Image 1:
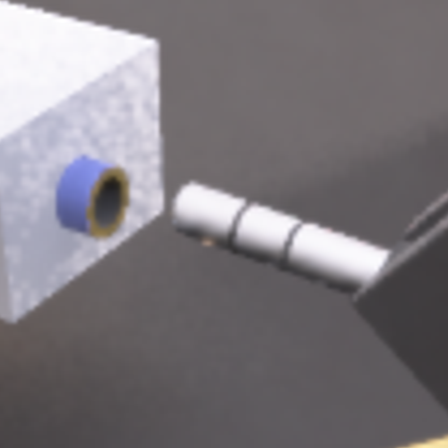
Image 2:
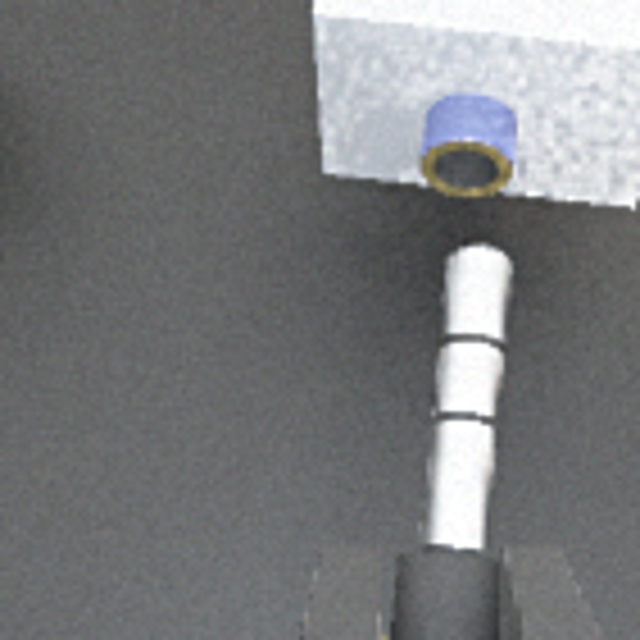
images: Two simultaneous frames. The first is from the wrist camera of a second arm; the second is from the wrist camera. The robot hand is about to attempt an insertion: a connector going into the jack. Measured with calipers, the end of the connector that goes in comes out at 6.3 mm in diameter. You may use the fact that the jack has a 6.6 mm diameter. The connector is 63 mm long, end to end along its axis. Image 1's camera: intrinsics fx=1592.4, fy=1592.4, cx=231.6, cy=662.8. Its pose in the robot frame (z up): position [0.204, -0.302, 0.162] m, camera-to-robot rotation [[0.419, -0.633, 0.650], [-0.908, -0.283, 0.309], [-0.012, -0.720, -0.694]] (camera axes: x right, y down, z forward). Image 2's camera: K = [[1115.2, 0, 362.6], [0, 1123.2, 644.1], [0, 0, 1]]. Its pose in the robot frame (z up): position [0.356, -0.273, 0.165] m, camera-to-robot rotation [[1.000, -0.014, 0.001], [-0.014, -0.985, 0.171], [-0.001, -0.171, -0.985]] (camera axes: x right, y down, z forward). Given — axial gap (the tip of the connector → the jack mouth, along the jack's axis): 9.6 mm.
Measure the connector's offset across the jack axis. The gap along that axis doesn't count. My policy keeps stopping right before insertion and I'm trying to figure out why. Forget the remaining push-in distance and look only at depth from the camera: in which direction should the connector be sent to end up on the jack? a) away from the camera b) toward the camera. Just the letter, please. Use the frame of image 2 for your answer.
a

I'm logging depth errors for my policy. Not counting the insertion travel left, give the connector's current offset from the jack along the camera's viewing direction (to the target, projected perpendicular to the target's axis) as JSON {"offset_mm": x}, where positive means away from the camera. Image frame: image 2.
{"offset_mm": -1}

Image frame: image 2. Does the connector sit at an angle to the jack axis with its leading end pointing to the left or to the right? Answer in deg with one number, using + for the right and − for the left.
-1

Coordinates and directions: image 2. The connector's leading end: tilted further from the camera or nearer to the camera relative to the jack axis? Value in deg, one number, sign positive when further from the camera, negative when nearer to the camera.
-3

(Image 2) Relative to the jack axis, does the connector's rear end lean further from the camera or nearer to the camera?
Further
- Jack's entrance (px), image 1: (108, 202)
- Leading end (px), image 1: (180, 206)
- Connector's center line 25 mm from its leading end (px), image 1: (355, 268)
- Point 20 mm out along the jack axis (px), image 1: (241, 243)
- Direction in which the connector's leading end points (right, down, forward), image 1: [-0.85, -0.40, 0.34]
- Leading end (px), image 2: (480, 255)
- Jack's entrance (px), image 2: (466, 169)
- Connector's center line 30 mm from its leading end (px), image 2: (451, 561)
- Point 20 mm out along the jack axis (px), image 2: (444, 359)
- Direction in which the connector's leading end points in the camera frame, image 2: [0.10, -0.99, 0.11]
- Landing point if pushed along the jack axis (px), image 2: (490, 165)
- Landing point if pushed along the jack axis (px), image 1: (118, 187)
